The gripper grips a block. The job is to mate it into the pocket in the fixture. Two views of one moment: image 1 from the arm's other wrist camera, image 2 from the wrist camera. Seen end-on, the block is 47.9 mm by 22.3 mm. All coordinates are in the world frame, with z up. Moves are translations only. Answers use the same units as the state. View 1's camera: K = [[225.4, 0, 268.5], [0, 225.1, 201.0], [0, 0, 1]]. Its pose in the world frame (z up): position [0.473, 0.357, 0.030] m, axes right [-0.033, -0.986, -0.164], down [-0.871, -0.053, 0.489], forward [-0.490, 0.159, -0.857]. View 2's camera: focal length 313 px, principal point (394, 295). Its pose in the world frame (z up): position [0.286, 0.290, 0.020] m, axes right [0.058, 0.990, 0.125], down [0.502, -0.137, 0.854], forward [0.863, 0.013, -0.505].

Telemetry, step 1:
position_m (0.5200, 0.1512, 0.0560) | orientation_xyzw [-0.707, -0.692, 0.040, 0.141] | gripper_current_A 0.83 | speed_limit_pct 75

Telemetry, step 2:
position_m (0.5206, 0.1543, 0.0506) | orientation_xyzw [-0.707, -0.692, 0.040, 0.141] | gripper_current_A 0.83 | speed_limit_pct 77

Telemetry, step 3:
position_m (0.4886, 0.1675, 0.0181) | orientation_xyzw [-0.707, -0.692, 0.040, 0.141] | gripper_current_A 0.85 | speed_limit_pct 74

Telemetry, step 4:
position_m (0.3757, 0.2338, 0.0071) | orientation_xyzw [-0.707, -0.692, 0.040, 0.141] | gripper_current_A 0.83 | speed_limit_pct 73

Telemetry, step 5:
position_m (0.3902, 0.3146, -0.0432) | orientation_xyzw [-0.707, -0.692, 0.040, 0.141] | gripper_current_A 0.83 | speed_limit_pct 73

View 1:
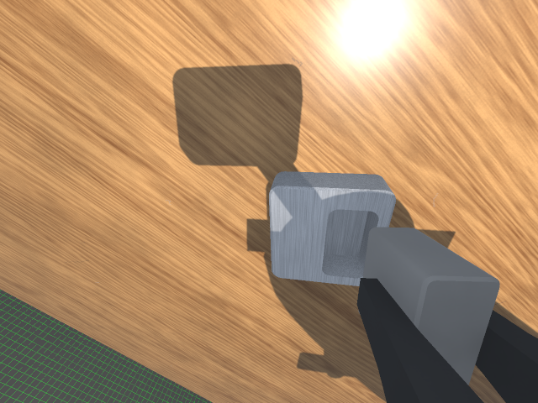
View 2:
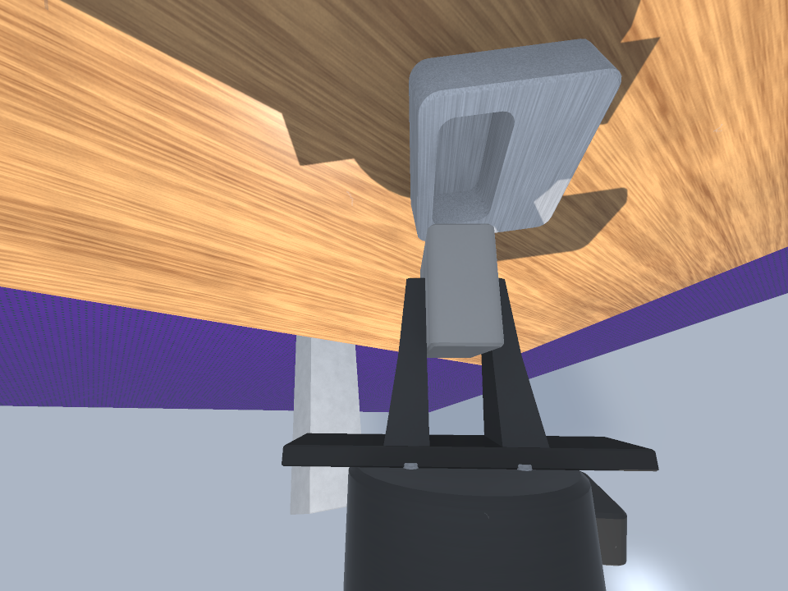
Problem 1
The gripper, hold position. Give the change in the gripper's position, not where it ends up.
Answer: (0.0000, 0.0000, 0.0000)
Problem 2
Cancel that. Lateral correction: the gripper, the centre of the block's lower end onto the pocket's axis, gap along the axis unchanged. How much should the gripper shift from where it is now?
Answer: (-0.0101, 0.0126, 0.0000)
